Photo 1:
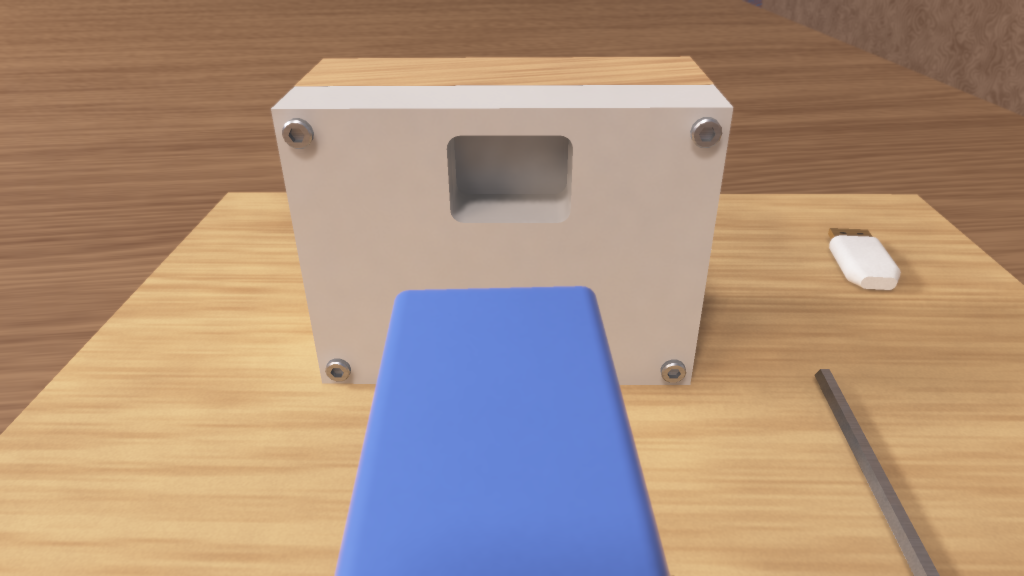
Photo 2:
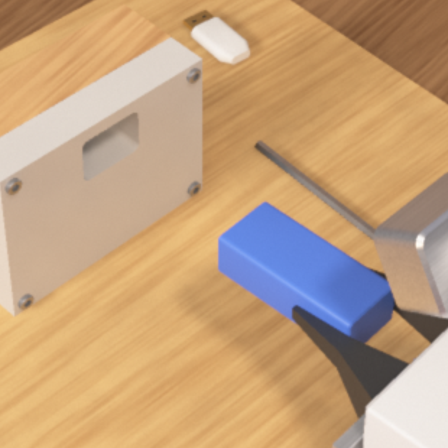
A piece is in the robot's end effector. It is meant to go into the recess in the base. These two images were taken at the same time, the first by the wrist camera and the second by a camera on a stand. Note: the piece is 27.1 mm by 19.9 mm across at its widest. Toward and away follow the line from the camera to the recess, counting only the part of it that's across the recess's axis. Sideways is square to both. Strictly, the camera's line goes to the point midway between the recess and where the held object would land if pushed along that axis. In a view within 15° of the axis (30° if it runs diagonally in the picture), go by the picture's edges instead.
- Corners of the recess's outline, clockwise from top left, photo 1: [445, 135], [573, 135], [570, 222], [451, 222]
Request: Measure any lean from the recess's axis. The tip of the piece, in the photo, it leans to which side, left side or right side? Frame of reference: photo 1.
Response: left
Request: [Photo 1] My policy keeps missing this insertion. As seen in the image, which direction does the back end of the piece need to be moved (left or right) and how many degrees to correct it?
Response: Left, 3 degrees
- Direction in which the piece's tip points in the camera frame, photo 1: [-0.03, -0.50, 0.86]
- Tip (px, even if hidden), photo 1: [496, 346]
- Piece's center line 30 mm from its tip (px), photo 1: [500, 513]
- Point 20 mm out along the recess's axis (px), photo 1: [508, 216]
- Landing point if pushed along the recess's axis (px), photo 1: [508, 156]
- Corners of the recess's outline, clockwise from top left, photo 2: [81, 144], [138, 109], [139, 148], [84, 183]
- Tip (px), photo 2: [241, 235]
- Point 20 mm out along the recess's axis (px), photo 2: [144, 171]
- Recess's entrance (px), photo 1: [510, 180]
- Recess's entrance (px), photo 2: [111, 146]
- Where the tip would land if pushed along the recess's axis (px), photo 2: [109, 136]
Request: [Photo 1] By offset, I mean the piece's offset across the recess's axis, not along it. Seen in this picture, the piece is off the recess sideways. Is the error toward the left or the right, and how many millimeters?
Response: Toward the left, 0.8 mm
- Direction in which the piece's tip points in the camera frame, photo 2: [-0.80, -0.45, 0.40]
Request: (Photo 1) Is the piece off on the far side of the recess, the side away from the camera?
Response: No
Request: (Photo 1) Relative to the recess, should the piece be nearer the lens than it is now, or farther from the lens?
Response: Farther
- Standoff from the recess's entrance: 75.7 mm
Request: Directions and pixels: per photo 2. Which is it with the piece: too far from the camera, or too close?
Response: Too close to the camera, 5.2 mm.
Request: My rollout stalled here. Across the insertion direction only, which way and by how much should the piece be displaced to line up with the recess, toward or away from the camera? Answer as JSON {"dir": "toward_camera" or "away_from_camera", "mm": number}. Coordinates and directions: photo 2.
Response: {"dir": "away_from_camera", "mm": 5.2}
